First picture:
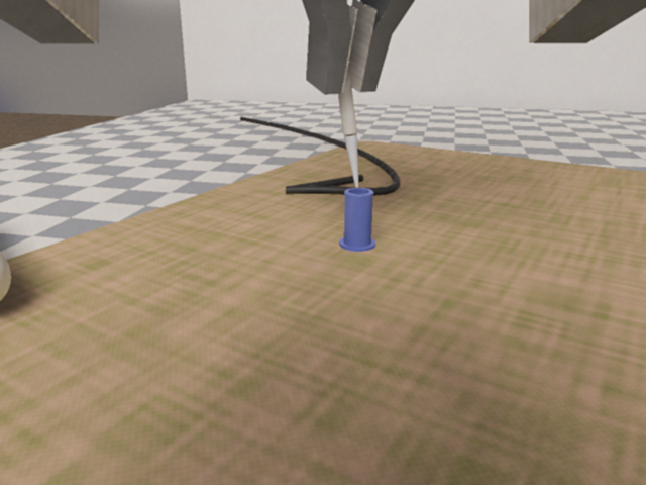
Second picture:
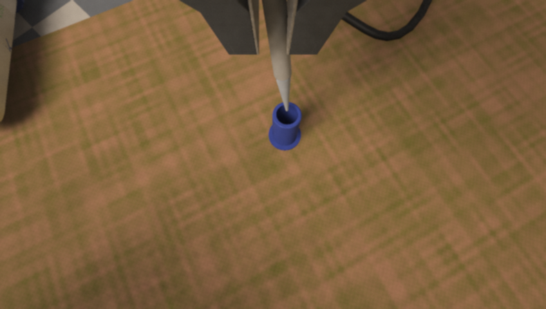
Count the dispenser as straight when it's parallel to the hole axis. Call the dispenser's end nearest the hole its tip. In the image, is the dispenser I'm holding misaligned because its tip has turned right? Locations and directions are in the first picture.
Yes

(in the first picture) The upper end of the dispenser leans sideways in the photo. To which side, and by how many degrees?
Left, 9°

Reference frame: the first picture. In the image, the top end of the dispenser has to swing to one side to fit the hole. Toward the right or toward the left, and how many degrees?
Toward the right, 9°

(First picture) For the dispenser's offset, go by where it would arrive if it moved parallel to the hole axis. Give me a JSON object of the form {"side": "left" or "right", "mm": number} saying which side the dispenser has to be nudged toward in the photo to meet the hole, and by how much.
{"side": "right", "mm": 0.9}

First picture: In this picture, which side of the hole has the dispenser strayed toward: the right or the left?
It has strayed toward the left.

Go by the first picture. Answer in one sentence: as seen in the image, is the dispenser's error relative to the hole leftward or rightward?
Its error is leftward.

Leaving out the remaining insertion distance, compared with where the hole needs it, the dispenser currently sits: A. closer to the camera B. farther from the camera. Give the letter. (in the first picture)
B
